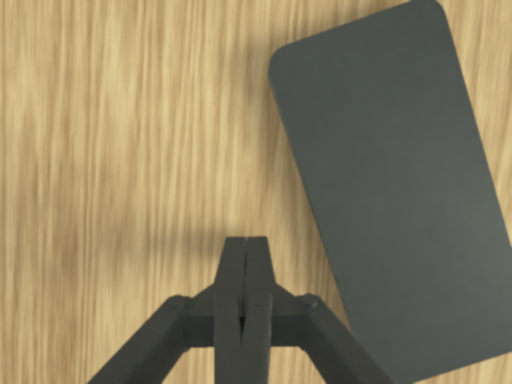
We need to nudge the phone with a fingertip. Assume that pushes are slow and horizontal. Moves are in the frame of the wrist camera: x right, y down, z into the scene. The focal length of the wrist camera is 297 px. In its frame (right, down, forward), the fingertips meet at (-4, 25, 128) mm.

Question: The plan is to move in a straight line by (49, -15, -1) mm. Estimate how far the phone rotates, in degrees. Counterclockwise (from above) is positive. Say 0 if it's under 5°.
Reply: 0
